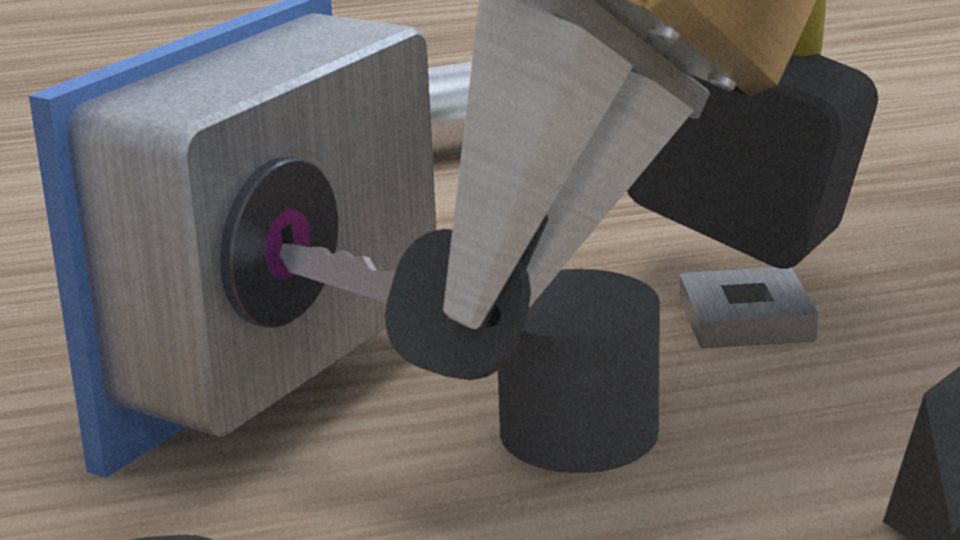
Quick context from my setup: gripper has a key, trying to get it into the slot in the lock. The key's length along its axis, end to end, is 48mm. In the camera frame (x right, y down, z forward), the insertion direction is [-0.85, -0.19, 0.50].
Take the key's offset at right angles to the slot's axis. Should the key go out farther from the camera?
Yes
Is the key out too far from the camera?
No
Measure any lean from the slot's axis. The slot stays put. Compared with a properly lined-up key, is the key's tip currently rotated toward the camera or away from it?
The tip is rotated 5° toward the camera.
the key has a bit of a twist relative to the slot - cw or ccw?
cw
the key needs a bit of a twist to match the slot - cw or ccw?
ccw
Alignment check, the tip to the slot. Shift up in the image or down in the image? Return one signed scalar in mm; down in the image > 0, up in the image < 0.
-1.2
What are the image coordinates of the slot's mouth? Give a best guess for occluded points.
(287, 244)
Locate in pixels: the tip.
(285, 250)
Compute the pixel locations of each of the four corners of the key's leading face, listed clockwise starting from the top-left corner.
(283, 243), (290, 245), (287, 256), (279, 254)
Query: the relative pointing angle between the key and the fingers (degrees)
82 degrees
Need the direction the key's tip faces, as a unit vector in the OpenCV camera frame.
[-0.87, -0.26, 0.42]
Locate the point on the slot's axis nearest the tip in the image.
(296, 246)
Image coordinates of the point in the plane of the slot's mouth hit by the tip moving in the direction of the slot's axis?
(277, 248)
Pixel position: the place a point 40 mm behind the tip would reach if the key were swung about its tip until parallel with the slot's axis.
(474, 293)
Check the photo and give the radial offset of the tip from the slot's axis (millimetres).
3.1 mm
